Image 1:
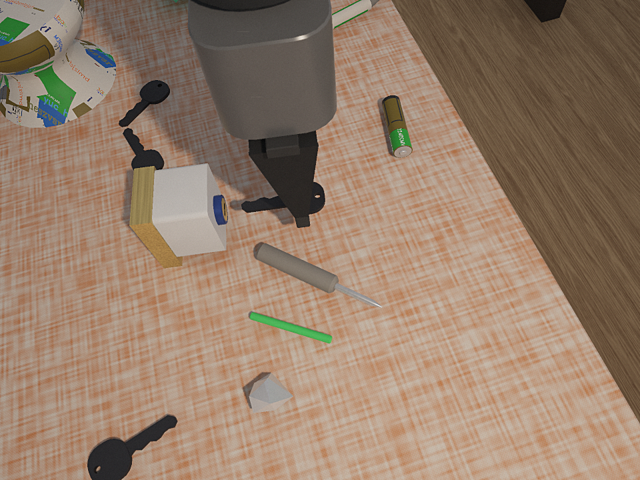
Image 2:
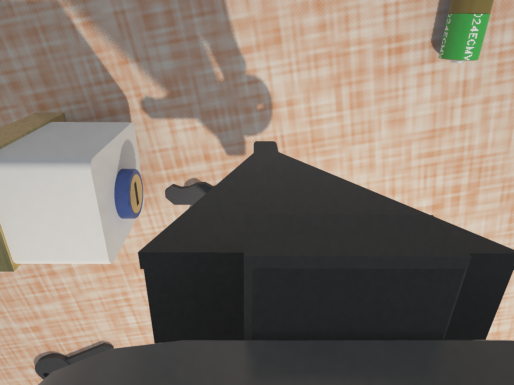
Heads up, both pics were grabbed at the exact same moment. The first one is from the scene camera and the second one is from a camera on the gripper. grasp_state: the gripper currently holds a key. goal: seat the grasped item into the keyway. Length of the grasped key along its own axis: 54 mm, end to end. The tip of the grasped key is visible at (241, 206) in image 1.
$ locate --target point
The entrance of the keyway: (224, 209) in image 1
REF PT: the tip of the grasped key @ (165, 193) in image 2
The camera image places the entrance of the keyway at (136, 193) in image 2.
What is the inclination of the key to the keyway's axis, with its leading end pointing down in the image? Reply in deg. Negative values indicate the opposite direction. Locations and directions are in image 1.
0.1
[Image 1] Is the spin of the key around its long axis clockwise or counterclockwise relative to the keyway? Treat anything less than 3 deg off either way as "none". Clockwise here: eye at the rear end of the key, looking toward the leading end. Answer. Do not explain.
none
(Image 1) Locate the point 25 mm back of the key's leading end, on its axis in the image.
(280, 201)
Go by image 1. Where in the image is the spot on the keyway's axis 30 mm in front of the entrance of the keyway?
(271, 203)
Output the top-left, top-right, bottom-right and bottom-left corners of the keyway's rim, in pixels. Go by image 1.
(223, 202), (224, 204), (225, 216), (224, 214)
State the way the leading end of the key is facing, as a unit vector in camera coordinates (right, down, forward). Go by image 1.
[-0.99, 0.14, 0.00]
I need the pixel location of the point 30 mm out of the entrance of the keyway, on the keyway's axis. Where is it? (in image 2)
(214, 193)
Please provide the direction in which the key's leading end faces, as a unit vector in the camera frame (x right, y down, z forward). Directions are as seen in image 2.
[-1.00, 0.00, -0.01]
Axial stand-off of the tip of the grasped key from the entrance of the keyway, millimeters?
11.1 mm
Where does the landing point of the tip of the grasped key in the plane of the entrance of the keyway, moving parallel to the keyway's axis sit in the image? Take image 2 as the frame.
(136, 193)
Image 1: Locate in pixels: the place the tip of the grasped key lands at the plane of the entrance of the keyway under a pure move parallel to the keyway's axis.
(224, 209)
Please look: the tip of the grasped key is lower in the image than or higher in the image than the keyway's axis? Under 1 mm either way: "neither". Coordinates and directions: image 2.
neither
